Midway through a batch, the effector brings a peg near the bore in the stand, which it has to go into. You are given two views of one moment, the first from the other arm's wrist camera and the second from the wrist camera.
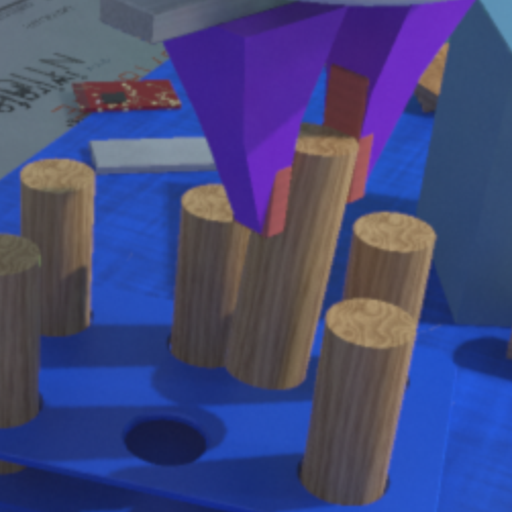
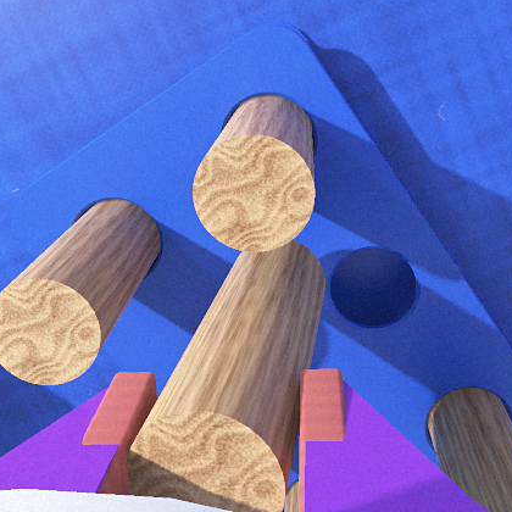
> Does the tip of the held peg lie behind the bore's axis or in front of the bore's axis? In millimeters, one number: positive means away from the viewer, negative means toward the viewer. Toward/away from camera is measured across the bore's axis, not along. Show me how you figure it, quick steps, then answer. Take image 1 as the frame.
Image 1: tip at [264, 367], bore at [166, 437]
Image 2: tip at [278, 281], bore at [373, 290]
Let g be the gap along the axis, d the offset away from image 1's camera, and s the offset to the right in image 1
s ≈ 21.8 mm
In image 1 it looks 18.7 mm out along the axis: 0.79 g + 0.61 d - 0.03 s = 18.7
In image 2 it looks -18.6 mm across the axis (right is positive): -0.87 d - 0.49 s = -18.6
Solving: g = 17.5 mm, d = 9.1 mm
Answer: 9.1

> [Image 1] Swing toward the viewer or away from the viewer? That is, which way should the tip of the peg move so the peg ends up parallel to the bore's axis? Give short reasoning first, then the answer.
Tip at [264, 367]
50 mm back along its center line: [306, 175]
If it were straight, that would be at [288, 180]
The difference has a component of 8.1 px away from the viewer
At about 2.03 px/mm, that's 8.1 / 2.03 = 4.0 mm
Its rear end leans asin(4.0 / 50) = 5° that way, so its tip points toward the viewer
Answer: Away

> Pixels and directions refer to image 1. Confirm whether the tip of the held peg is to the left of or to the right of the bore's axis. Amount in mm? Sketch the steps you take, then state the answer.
Tip at [264, 367], bore at [166, 437]
Gap along the axis ≈ 17.4 mm
Pushed straight in, it lands at [257, 425]
Its miss has a component of 89.3 px to the right
Scale that way ≈ 4.09 px/mm
Offset = 89.3 / 4.09 = 21.8 mm
Answer: Right, 21.8 mm

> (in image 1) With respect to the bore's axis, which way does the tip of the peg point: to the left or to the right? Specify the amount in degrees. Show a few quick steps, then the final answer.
Tip at [264, 367]
50 mm back along its center line: [306, 175]
If it were straight, that would be at [288, 180]
The difference has a component of 17.3 px to the right
At about 4.61 px/mm, that's 17.3 / 4.61 = 3.8 mm
Its rear end leans asin(3.8 / 50) = 4° that way, so its tip points to the left
Answer: Left, 4 degrees

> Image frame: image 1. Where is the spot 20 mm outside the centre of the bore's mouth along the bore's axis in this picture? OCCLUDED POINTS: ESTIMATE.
[171, 370]

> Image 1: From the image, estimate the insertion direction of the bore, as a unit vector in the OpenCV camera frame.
[-0.02, 0.82, 0.57]

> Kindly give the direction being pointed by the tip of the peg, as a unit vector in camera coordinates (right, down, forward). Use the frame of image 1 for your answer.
[-0.11, 0.85, 0.51]

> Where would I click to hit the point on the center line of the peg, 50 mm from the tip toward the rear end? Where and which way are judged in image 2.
[221, 437]

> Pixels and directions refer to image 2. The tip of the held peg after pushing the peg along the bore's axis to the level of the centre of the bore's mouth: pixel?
[281, 250]

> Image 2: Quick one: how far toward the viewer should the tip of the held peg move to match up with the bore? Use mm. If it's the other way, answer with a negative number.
-11.5

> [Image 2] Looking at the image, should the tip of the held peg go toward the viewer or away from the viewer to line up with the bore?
Away
